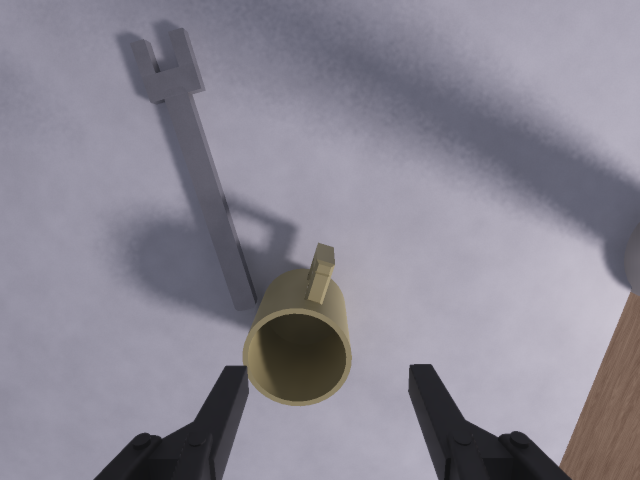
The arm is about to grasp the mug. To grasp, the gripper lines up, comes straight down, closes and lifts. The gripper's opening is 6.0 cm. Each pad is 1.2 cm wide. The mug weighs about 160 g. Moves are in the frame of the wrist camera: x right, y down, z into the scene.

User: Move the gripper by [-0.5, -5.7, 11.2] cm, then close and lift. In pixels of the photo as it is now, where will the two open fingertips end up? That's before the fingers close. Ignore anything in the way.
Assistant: [272, 233] and [361, 231]

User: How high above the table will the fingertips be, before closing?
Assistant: 3.8 cm

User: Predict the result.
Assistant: The fingers miss it, and close on air.

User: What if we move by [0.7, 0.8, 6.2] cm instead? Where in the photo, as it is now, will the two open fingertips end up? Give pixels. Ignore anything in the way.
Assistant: [283, 352] and [394, 351]

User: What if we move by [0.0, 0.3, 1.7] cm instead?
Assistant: [256, 372] and [398, 371]

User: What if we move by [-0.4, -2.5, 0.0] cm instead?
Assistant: [237, 312] and [397, 310]

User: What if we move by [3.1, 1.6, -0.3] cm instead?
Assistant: [331, 425] and [495, 425]

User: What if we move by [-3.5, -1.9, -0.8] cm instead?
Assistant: [144, 333] and [313, 332]

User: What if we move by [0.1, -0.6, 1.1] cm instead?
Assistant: [255, 355] and [403, 354]

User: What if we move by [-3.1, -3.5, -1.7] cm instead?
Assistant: [145, 293] and [327, 291]
